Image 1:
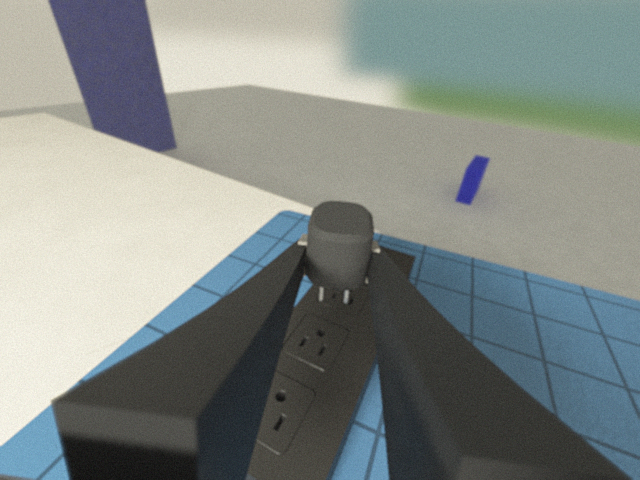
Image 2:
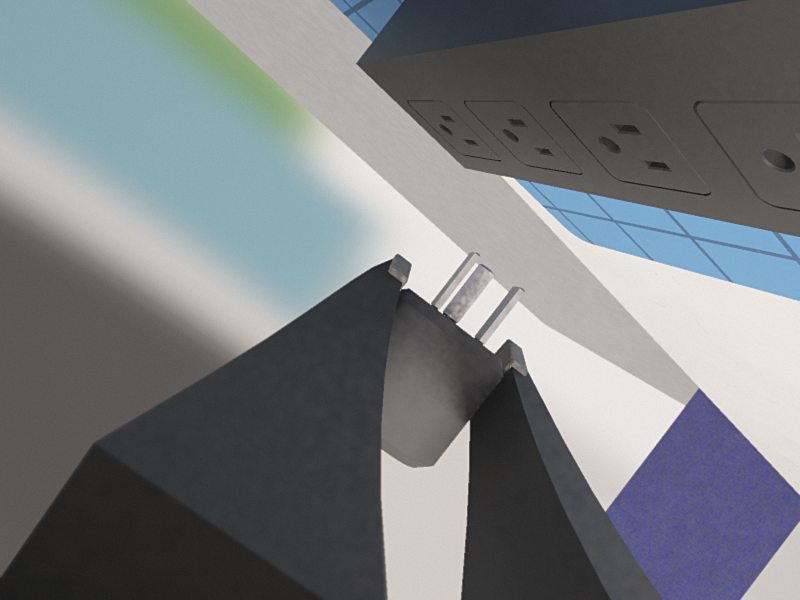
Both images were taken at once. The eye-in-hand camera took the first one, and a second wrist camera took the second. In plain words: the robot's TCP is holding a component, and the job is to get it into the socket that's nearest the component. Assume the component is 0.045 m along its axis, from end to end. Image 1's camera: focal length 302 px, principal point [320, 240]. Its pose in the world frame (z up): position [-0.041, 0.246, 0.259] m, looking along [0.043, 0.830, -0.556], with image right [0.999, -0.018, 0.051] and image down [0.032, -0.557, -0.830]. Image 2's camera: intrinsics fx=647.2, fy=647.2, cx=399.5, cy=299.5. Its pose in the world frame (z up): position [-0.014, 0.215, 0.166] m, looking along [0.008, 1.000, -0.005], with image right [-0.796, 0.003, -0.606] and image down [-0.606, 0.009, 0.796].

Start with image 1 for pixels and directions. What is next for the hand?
Turn the component 21° clockwise, as seen from its rear end. Shift the component 7.5 mm left and 0.8 mm away from the camera. Then guide it straight in.
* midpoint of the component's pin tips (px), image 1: [334, 291]
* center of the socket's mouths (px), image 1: [316, 339]
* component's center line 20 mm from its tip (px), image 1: [337, 261]
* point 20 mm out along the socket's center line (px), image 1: [318, 317]
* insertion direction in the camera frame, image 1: [-0.05, 0.83, 0.56]
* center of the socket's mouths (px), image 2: [625, 146]
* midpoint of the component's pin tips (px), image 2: [493, 269]
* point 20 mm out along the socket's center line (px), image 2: [574, 214]
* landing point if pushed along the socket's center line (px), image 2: [602, 125]
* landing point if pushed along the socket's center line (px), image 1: [328, 341]
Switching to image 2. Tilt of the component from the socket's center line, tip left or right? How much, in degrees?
right, 1°
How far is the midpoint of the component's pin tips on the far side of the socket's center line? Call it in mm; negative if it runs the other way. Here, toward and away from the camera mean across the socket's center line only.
-2.2
